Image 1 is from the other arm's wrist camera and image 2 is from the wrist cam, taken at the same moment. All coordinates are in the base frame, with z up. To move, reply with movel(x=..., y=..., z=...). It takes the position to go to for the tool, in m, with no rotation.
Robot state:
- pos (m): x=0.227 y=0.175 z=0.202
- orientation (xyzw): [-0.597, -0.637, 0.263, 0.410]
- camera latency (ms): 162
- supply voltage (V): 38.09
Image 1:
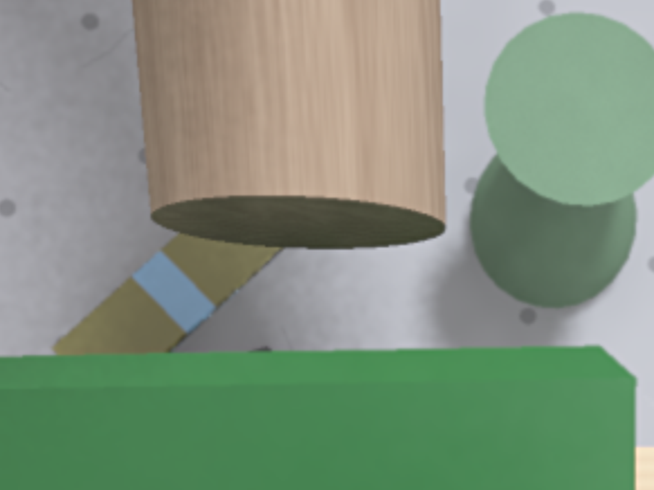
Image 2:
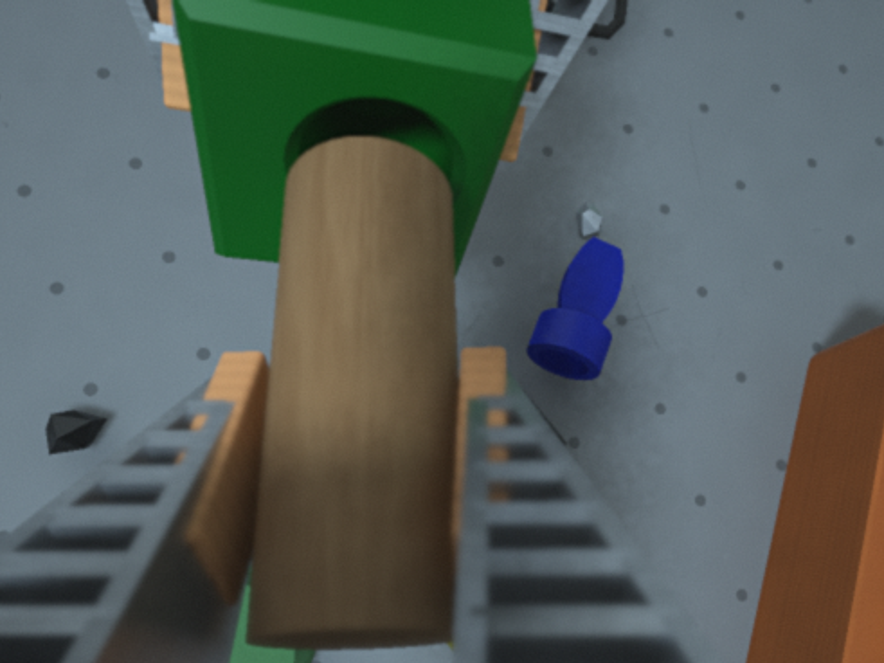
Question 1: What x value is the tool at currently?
0.227
